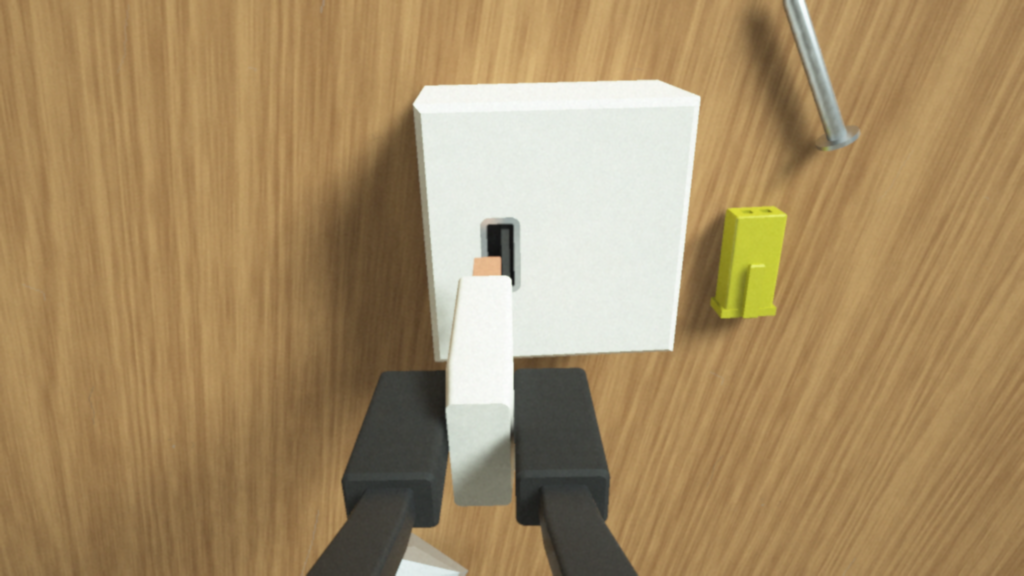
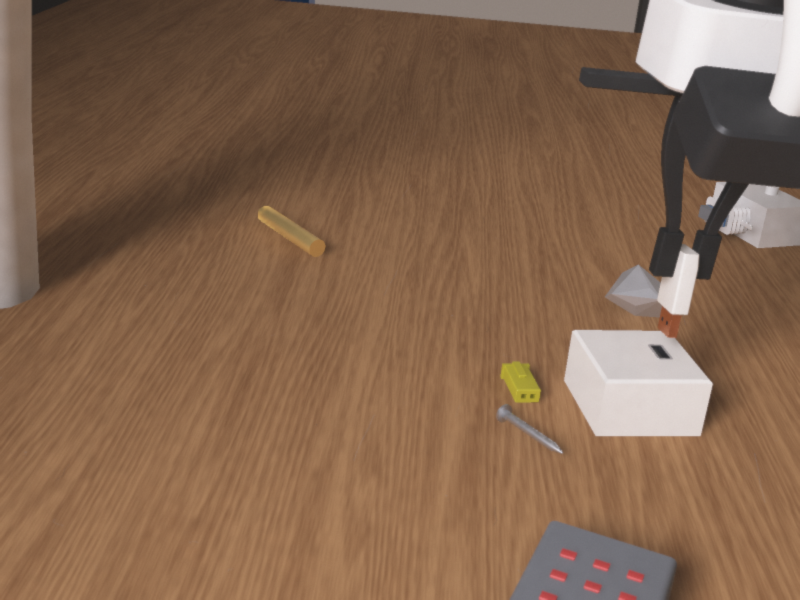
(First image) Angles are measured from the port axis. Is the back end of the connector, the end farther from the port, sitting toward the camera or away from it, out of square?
Away from it
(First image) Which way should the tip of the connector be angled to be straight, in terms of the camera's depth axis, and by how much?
Away from the camera, 5°
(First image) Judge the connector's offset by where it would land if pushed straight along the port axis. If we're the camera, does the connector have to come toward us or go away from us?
toward us
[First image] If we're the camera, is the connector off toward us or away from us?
away from us
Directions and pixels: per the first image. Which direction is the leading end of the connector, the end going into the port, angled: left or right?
right
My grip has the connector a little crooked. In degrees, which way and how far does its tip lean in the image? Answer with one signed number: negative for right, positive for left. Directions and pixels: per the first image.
-3°
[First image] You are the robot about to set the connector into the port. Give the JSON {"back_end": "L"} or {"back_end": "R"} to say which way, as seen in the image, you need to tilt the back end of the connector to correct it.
{"back_end": "R"}
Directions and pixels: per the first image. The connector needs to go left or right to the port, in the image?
Right
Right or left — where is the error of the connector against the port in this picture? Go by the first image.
Left
